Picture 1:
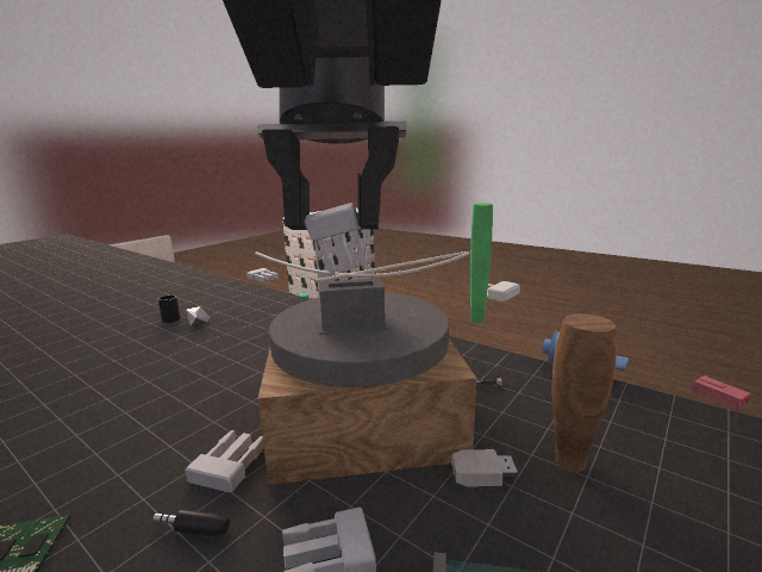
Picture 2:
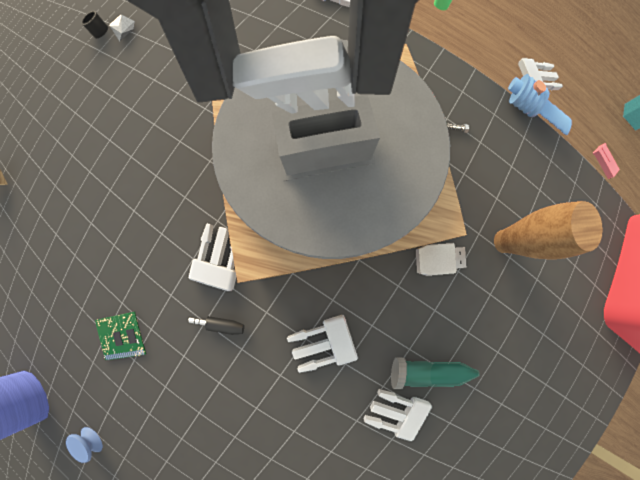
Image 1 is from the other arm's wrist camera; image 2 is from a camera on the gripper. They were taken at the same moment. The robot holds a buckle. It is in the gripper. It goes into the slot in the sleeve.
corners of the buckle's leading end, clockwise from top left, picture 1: [332, 269], [368, 260], [367, 265], [330, 275]
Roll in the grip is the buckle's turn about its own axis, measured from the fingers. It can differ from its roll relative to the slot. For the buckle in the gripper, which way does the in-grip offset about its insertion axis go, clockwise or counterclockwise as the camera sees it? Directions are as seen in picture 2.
counterclockwise
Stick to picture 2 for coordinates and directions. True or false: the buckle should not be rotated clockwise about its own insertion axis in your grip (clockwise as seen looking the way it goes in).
False
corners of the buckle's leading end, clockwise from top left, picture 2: [290, 95], [353, 87], [355, 106], [290, 113]
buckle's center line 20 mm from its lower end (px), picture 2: [305, 83]
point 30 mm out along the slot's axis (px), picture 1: [349, 237]
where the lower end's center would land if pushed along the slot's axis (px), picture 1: [350, 281]
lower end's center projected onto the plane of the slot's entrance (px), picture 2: [321, 111]
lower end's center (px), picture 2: [321, 100]
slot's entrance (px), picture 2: [325, 123]
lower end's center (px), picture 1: [349, 268]
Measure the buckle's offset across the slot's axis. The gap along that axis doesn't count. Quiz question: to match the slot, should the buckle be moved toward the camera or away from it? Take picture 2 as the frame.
Toward it
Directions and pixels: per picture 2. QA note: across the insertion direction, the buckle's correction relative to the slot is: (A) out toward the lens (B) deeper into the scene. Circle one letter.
A
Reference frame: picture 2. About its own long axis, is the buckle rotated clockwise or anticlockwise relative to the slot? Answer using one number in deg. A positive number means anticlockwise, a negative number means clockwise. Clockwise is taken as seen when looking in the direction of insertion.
-11
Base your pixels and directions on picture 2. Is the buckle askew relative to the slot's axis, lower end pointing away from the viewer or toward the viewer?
away
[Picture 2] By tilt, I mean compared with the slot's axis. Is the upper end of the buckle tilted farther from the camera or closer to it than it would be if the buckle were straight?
closer
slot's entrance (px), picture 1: [351, 284]
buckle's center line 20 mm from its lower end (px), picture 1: [339, 240]
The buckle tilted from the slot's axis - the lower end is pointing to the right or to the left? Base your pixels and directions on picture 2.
right
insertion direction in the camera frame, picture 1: [0.02, 0.95, 0.31]
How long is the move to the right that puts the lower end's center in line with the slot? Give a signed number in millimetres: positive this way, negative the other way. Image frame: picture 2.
1.3
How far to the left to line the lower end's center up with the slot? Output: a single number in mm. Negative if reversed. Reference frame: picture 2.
-1.3
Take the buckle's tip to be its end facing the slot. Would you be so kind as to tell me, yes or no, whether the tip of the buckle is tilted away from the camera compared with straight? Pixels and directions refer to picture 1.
Yes
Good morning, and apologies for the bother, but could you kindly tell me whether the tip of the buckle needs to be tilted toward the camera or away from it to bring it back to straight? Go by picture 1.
Toward
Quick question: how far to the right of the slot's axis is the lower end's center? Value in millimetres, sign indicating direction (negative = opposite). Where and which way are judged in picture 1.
-0.5
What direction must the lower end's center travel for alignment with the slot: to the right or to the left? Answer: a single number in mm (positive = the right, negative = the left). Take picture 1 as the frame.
0.5
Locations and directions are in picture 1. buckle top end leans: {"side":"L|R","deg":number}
{"side":"L","deg":16}
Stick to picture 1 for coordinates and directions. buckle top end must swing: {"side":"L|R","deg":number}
{"side":"R","deg":16}
